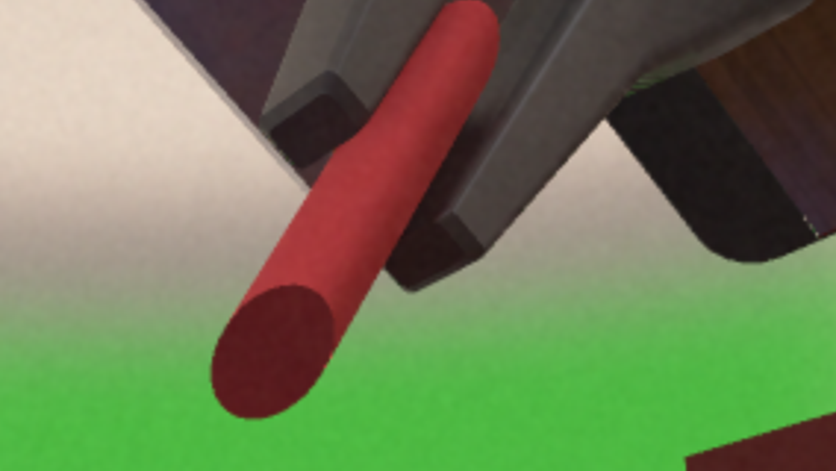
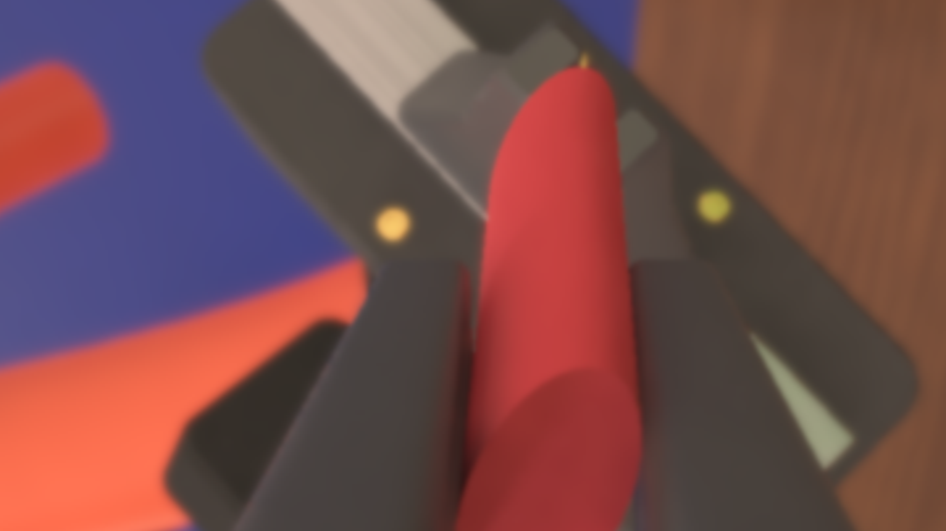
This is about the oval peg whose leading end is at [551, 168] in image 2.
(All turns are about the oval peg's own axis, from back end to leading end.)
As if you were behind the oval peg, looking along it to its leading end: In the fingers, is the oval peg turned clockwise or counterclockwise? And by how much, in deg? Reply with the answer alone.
clockwise, 19 degrees
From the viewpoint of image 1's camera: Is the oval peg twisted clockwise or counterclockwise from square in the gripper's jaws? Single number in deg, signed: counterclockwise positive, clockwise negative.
+19
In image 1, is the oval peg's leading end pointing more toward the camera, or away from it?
toward
